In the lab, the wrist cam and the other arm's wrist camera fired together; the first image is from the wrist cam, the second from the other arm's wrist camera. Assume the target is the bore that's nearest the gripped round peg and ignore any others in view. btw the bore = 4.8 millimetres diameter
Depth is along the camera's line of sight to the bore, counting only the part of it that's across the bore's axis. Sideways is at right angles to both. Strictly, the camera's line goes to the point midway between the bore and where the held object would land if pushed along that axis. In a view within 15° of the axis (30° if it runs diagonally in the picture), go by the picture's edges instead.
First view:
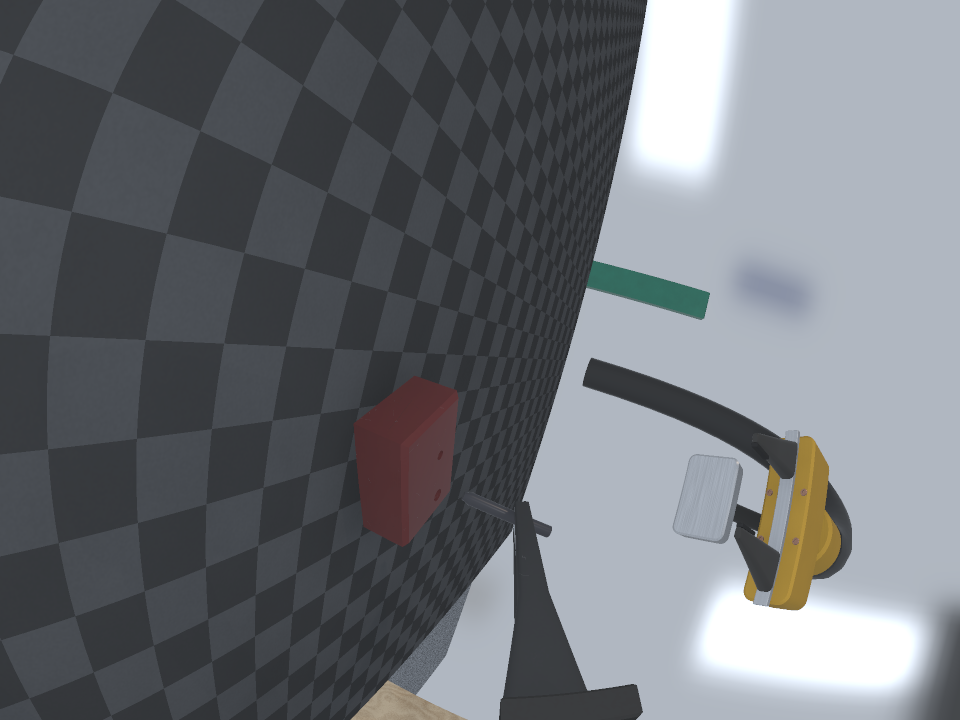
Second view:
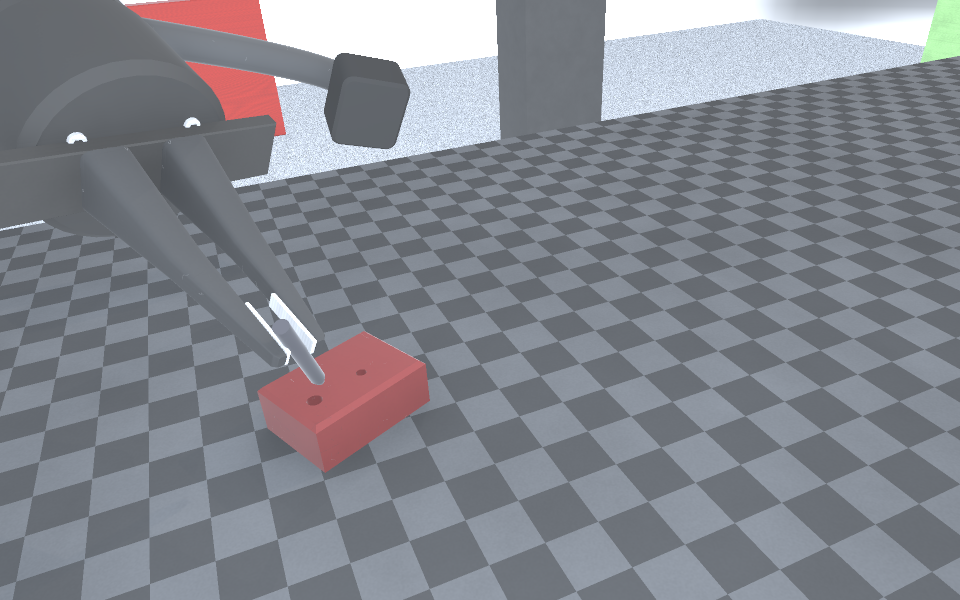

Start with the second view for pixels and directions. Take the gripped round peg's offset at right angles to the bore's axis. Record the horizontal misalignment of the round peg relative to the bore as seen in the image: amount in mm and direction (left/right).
3 mm right
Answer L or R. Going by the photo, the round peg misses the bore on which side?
R
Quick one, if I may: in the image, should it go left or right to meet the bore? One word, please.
left
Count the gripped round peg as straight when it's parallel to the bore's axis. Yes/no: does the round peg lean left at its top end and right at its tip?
yes
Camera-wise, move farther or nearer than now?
Farther
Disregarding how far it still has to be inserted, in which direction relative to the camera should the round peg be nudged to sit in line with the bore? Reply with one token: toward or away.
away
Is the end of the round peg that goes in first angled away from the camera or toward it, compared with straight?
away
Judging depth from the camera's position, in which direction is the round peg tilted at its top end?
Toward the camera's position
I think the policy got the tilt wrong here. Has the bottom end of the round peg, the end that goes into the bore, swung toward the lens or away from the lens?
away
